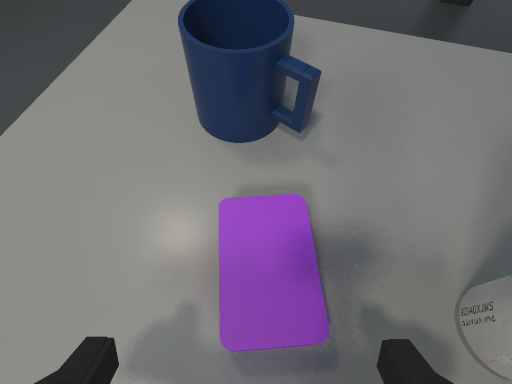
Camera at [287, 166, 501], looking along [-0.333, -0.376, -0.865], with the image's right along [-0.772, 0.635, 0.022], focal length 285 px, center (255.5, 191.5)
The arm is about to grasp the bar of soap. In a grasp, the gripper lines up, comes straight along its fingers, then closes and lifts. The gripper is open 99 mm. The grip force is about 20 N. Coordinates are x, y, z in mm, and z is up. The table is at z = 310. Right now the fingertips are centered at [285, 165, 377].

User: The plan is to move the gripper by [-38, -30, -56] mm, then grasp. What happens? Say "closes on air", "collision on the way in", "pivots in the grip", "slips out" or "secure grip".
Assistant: secure grip
